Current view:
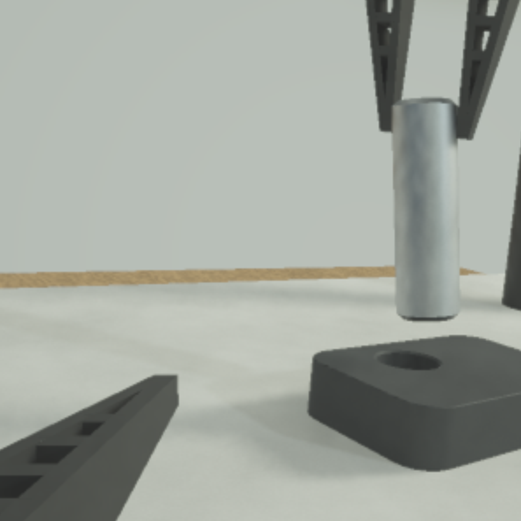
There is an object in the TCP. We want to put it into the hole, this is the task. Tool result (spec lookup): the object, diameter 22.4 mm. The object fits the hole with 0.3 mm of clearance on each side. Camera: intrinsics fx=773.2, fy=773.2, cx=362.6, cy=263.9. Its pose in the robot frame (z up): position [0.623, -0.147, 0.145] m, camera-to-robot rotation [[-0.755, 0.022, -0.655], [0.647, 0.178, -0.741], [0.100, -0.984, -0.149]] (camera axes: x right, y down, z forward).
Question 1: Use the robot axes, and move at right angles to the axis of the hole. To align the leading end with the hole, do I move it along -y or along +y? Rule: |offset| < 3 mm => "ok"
-y
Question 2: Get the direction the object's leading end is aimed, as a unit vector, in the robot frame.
[-0.06, 0.12, -0.99]
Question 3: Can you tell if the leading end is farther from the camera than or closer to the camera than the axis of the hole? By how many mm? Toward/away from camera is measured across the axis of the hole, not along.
Unclear from this view: somewhere between 5.0 mm closer and 5.0 mm farther. A closer look or another angle would help.
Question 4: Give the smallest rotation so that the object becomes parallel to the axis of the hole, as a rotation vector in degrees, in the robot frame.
[-7, -4, 0]
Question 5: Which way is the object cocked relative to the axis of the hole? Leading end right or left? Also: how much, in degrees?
Right, 8°
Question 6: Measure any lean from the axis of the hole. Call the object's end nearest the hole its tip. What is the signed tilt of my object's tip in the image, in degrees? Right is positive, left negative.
8°
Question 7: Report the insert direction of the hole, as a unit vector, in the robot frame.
[0.00, 0.00, -1.00]
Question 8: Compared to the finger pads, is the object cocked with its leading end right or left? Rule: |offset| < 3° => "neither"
Right
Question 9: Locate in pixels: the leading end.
(428, 317)
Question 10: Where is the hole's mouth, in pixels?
(408, 359)
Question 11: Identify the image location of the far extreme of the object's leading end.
(428, 313)
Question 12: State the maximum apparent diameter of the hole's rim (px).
64 px
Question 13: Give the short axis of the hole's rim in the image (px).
17 px
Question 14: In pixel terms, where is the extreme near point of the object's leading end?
(427, 322)
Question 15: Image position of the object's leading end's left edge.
(402, 317)
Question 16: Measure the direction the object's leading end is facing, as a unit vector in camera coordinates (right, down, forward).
[0.03, 0.99, 0.10]
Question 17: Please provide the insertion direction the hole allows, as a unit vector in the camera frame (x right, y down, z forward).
[-0.10, 0.98, 0.15]
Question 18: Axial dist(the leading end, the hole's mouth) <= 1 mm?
No
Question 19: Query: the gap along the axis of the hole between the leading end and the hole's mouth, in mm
16.5 mm
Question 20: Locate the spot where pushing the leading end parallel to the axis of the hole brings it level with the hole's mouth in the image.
(422, 362)
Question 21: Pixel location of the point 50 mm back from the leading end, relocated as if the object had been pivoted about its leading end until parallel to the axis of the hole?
(444, 174)
